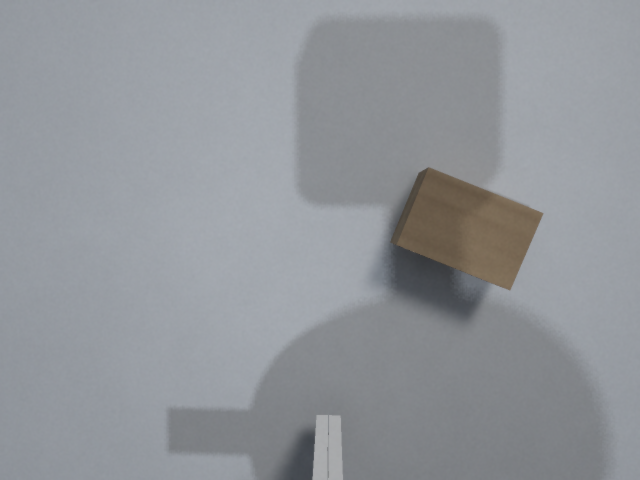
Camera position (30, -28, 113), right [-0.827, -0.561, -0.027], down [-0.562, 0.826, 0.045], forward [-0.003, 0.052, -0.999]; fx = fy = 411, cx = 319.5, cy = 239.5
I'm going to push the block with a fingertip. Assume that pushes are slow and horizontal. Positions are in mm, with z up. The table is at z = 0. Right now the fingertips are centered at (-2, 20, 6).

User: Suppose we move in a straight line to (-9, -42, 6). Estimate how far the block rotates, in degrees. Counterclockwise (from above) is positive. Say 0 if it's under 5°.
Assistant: 34

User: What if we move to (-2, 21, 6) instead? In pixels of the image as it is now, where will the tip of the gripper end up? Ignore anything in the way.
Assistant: (326, 438)
